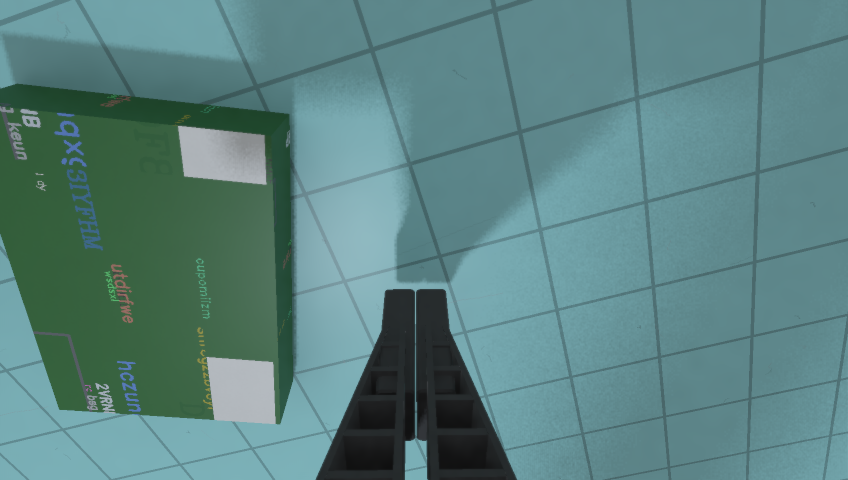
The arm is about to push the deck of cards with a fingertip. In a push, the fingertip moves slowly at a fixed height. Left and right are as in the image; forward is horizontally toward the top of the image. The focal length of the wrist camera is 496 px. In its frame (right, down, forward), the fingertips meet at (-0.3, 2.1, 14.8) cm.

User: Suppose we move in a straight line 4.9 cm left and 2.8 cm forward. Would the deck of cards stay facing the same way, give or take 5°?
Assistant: No
